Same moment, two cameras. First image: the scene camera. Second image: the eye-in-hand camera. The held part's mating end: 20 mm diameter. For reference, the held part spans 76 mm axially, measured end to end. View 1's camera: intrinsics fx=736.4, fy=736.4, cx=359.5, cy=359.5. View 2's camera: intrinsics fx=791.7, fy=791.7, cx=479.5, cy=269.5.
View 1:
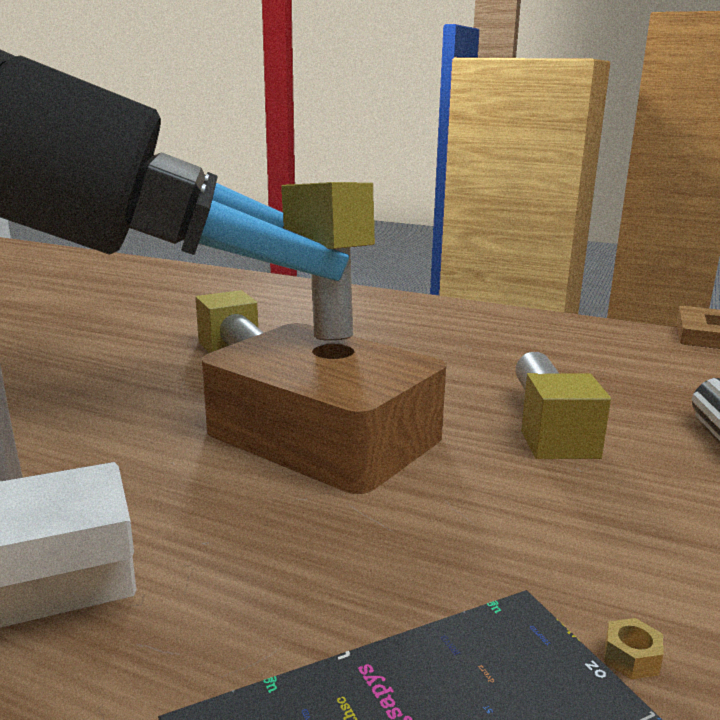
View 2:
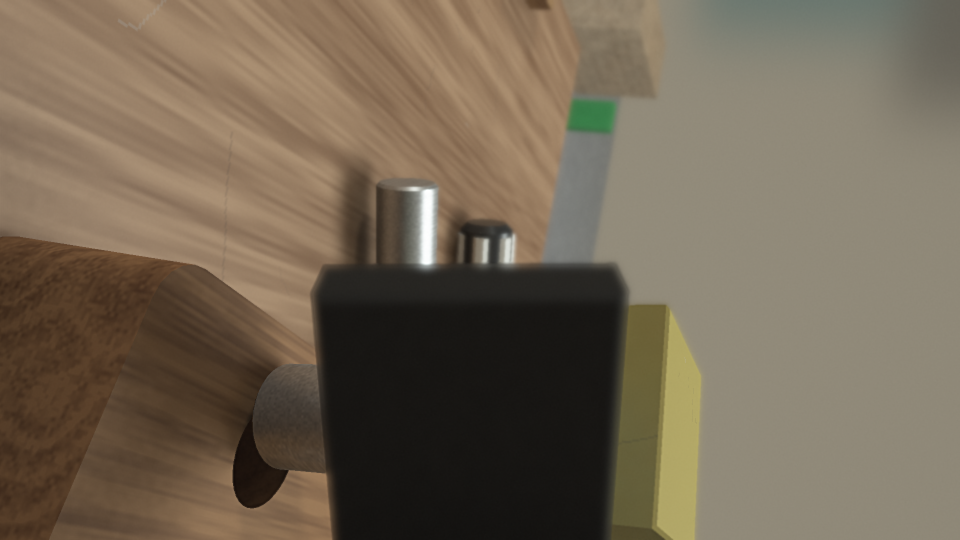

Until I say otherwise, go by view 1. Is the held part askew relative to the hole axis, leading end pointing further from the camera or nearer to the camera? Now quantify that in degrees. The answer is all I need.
Nearer, 10 deg

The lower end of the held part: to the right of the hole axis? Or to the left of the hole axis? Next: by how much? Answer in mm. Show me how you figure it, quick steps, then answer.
Leading end at (333, 337), hole at (333, 351)
Gap along the axis ≈ 4.1 mm
Pushed straight in, it lands at (333, 344)
Its miss has a component of 0.3 px to the right
Scale that way ≈ 1.98 px/mm
Offset = 0.3 / 1.98 = 0.2 mm
Answer: Right, 0.2 mm

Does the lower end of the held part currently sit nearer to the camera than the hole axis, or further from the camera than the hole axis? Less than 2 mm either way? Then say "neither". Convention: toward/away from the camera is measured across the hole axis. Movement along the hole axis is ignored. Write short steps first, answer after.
View 1: leading end at (333, 337), hole at (333, 351)
View 2: leading end at (283, 415), hole at (266, 454)
Let g be the gap along the axis, d the offset away from view 1's camera, and s the offset to the right in view 1
s ≈ 0.2 mm
In view 1 it looks 7.1 mm out along the axis: 0.93 g + 0.36 d = 7.1
In view 2 it looks -7.7 mm across the axis (down is positive): -0.83 d - 0.56 s = -7.7
Solving: g = 4.1 mm, d = 9.1 mm
Answer: Further
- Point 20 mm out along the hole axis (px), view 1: (333, 313)
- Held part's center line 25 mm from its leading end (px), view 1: (331, 288)
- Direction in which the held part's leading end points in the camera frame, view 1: [0.03, 0.98, 0.20]
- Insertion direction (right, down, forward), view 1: [-0.01, 0.93, 0.37]
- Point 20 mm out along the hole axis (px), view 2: (355, 476)
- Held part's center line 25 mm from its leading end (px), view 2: (395, 422)
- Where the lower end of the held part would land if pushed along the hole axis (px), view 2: (265, 411)

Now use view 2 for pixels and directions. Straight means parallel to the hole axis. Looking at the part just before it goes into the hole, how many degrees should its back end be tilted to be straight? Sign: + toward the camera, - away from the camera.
-7°

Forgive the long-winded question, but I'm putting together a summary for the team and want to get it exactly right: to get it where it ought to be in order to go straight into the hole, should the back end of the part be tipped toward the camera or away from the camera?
Away
